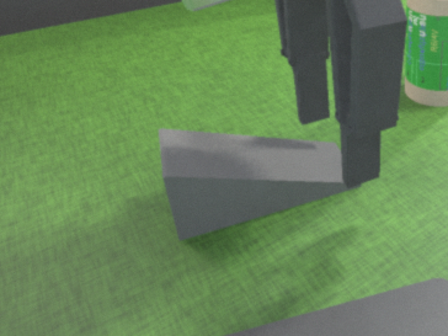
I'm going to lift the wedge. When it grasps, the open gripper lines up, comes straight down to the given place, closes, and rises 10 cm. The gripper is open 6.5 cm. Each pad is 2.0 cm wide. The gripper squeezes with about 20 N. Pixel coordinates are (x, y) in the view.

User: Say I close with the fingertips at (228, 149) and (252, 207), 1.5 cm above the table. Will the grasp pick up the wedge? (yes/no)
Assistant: yes
